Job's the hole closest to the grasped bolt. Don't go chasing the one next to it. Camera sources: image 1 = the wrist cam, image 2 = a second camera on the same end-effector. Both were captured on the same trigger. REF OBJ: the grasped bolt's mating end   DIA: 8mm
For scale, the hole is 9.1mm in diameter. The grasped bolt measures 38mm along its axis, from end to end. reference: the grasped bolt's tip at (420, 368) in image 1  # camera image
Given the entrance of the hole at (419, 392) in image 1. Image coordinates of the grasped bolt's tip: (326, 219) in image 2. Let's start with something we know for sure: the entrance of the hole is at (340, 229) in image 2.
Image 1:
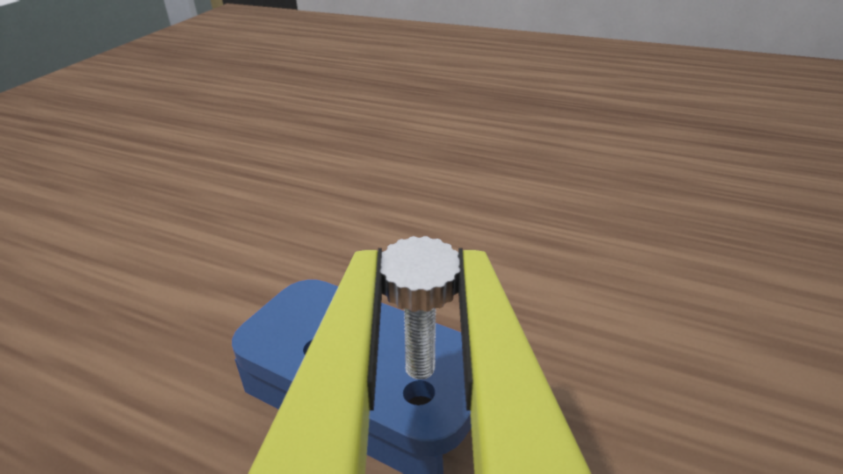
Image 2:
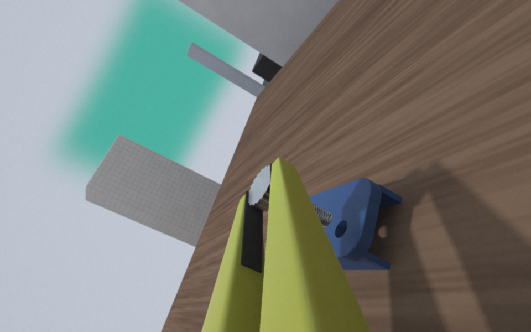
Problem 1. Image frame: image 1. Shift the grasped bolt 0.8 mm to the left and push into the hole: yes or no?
No. Swing the grasped bolt's tail end 3° to the left and 4° away from the viewer, pivoting on its tip. Then make that move, and guide it straight in.
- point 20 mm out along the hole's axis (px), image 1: (414, 340)
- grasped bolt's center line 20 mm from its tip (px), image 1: (420, 316)
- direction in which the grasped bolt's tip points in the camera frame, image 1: [0.00, 0.78, 0.62]
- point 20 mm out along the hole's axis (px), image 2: (306, 211)
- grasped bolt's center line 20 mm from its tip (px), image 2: (293, 202)
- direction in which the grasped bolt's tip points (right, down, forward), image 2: [0.82, 0.45, 0.36]
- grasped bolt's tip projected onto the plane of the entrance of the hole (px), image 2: (342, 227)
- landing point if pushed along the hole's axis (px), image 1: (421, 391)
